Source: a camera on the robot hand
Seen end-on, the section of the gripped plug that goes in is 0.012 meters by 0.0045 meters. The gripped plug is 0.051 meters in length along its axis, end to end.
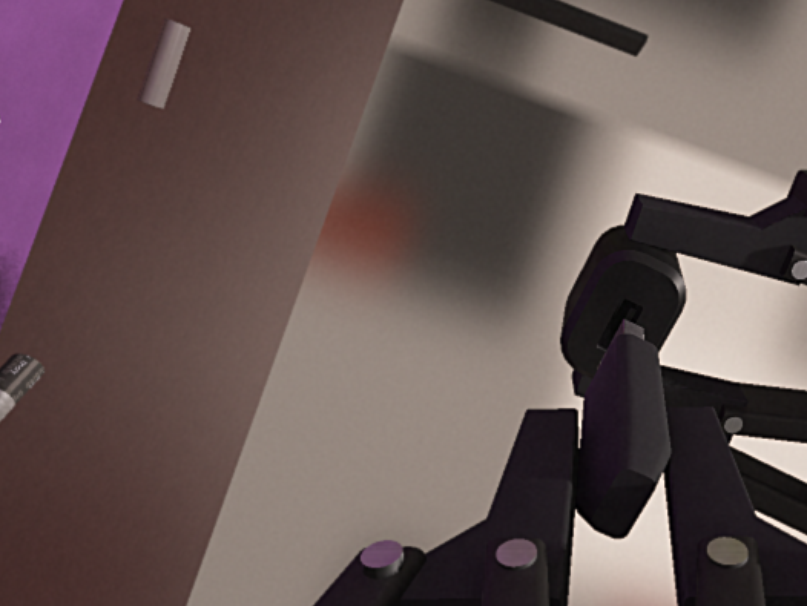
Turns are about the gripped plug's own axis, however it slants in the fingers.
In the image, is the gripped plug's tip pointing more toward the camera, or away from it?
Away
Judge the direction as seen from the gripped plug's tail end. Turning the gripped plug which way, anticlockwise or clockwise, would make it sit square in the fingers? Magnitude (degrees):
Anticlockwise, 27 degrees
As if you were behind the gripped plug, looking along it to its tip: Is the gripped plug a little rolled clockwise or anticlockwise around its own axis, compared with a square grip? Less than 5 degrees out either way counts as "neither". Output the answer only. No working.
Clockwise
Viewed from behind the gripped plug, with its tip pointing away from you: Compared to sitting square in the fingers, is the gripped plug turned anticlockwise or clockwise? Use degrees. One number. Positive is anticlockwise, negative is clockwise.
-27
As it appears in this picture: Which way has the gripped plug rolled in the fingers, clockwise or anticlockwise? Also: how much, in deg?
Clockwise, 27 degrees
